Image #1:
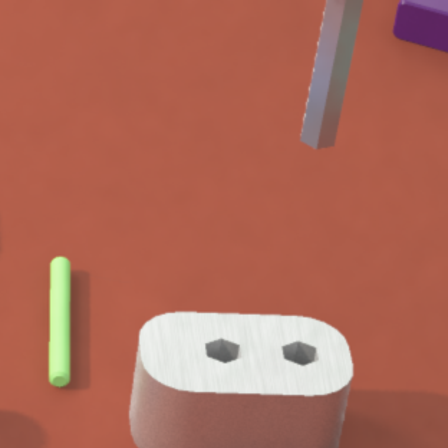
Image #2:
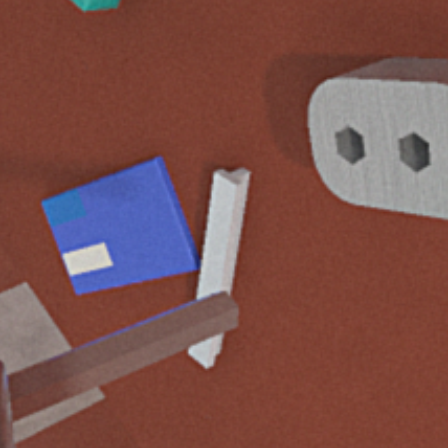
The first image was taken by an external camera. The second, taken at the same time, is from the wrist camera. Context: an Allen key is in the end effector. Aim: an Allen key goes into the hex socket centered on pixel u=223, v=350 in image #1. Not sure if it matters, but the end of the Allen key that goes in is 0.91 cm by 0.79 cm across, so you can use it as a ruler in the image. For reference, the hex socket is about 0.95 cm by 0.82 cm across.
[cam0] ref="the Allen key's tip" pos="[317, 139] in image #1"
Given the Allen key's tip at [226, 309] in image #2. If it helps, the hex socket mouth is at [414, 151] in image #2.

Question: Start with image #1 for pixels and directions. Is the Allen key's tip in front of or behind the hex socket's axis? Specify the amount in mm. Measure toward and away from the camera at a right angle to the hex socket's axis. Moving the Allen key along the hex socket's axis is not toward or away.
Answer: behind, 26.2 mm
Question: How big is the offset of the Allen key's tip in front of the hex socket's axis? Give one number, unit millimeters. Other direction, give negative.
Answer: -26.2
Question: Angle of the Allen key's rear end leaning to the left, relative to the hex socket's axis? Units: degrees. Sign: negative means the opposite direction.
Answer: -1
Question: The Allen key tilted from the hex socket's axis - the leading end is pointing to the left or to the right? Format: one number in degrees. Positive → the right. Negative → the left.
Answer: -1
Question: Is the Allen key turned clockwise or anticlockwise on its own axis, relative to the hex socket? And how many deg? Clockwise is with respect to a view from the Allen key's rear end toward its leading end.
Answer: clockwise, 11°
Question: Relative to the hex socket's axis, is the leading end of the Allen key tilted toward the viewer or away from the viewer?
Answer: away
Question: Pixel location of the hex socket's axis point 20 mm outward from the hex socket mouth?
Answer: [234, 282]
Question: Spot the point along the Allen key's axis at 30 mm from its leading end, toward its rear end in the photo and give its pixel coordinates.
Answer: [338, 33]
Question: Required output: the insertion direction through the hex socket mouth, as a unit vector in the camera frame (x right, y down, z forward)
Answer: [-0.06, 0.77, 0.63]
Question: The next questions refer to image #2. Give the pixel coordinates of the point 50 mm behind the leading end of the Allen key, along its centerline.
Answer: [30, 390]
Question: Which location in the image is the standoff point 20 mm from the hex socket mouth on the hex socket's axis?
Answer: [358, 177]
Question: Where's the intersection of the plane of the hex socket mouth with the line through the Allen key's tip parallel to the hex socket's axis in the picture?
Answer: [359, 239]
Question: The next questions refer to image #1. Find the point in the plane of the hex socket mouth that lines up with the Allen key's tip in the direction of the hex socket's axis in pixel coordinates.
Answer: [290, 293]
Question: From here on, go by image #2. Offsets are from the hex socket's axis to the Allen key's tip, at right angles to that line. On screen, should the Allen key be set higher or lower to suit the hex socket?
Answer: higher
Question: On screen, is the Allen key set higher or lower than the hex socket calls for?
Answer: lower
